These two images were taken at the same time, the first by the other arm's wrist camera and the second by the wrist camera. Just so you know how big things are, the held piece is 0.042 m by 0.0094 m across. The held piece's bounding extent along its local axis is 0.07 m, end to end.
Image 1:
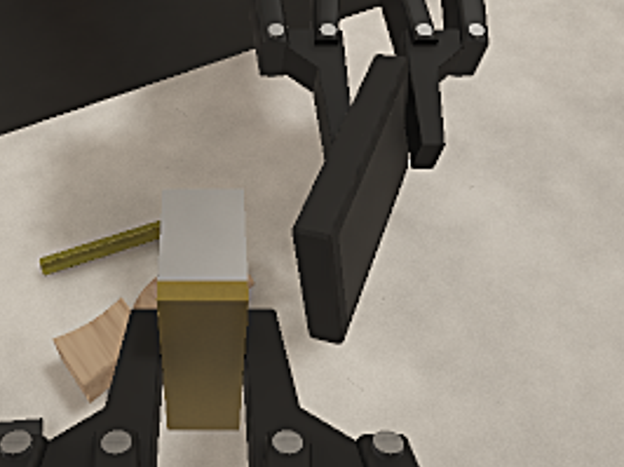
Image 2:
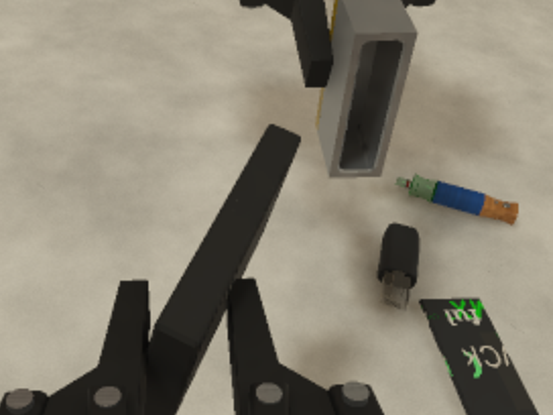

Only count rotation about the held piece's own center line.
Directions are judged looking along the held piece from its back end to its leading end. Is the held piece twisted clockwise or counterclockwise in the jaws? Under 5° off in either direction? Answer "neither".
Clockwise
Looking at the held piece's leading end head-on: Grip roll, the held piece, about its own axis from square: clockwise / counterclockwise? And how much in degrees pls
12° counterclockwise
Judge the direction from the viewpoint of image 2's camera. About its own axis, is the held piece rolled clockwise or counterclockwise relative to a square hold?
Clockwise
